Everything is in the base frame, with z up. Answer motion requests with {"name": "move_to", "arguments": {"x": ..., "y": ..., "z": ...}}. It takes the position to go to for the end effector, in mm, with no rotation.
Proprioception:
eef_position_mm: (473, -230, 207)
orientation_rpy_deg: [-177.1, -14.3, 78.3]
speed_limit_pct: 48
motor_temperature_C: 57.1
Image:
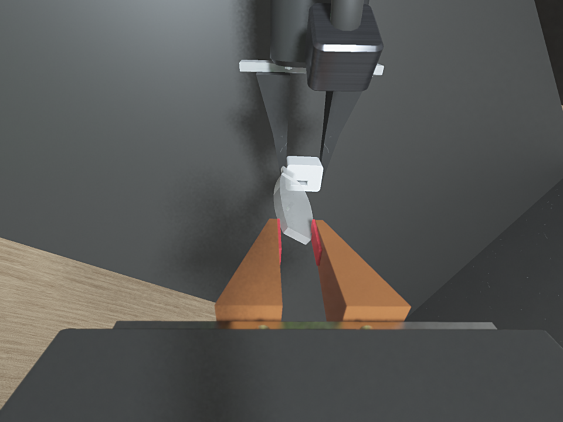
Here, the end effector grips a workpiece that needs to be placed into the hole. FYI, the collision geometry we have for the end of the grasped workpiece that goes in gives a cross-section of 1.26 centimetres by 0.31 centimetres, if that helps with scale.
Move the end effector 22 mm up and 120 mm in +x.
{"name": "move_to", "arguments": {"x": 593, "y": -230, "z": 229}}
